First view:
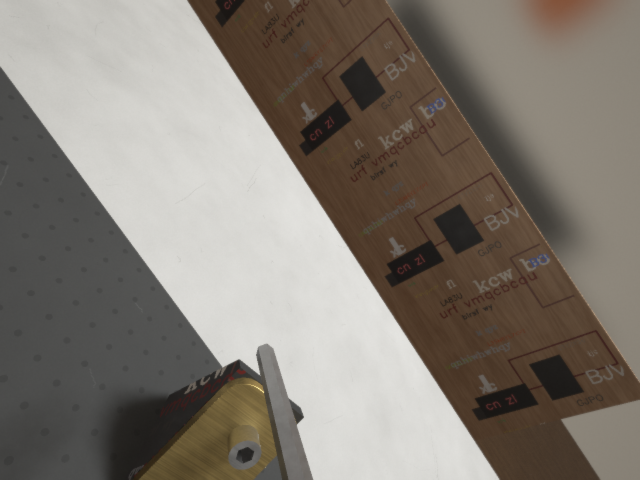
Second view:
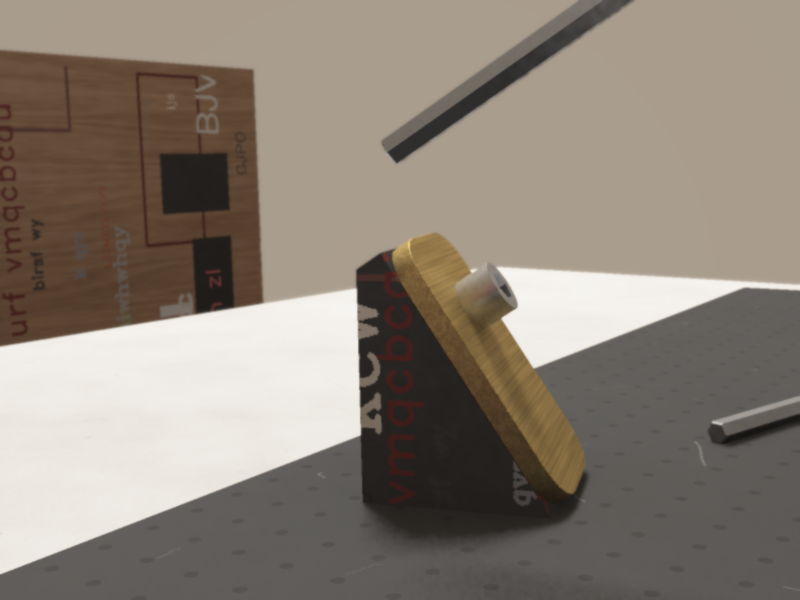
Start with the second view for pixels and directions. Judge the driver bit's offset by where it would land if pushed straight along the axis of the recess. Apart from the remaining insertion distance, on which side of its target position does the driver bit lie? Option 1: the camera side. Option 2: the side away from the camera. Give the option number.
1
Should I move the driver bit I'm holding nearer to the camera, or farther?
I should move it farther.
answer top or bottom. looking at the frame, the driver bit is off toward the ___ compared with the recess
top
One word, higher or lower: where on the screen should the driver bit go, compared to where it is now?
lower
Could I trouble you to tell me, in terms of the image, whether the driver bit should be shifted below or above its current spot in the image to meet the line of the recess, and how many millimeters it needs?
Below, 35 mm
